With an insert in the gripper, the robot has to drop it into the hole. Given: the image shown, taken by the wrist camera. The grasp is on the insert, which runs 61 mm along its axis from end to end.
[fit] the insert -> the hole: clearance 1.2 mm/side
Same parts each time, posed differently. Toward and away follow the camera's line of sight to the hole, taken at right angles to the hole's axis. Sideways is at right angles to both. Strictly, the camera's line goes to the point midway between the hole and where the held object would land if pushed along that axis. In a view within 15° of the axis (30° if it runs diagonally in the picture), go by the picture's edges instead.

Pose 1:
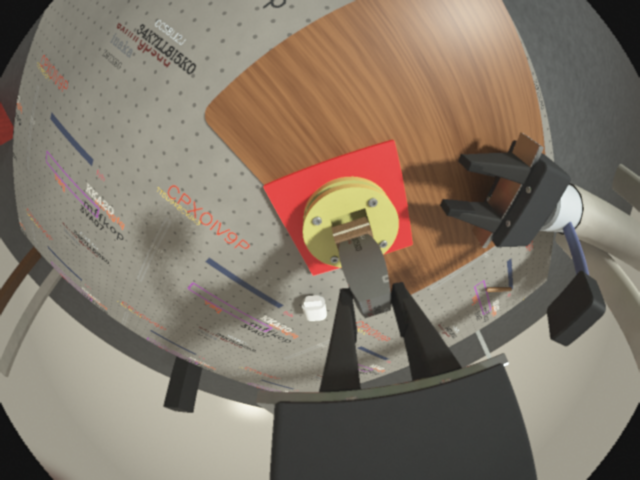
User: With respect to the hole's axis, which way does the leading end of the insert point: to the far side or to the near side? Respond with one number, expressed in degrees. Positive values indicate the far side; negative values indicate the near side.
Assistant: -4
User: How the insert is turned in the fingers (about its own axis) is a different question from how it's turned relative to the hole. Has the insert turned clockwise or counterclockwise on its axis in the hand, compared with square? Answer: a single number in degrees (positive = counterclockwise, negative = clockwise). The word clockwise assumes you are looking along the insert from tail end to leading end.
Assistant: 13
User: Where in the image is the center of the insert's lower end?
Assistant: (352, 234)
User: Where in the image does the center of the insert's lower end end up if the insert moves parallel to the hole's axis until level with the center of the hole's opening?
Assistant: (351, 230)
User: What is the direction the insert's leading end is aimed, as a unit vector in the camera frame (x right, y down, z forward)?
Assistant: [-0.11, -0.64, 0.76]

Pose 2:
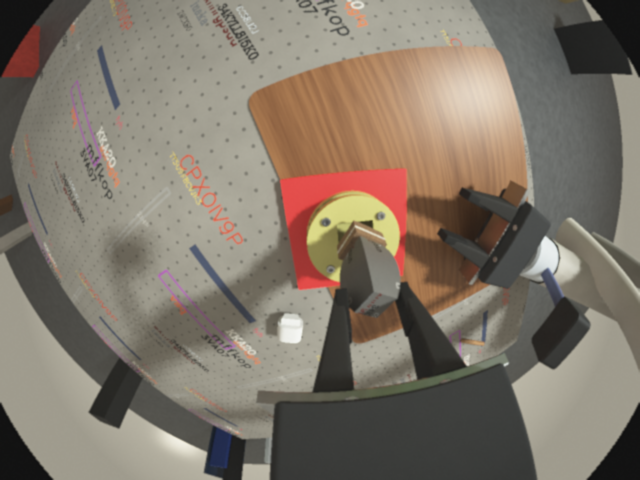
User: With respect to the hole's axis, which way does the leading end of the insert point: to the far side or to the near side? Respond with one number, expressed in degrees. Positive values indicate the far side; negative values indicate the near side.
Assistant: -9
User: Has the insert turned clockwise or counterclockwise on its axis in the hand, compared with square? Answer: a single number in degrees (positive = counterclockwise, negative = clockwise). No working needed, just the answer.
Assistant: -31
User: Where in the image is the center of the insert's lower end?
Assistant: (359, 238)
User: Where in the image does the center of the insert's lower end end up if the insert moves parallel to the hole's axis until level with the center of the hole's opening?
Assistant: (358, 236)
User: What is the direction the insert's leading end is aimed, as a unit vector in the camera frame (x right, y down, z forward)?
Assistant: [-0.01, -0.58, 0.82]
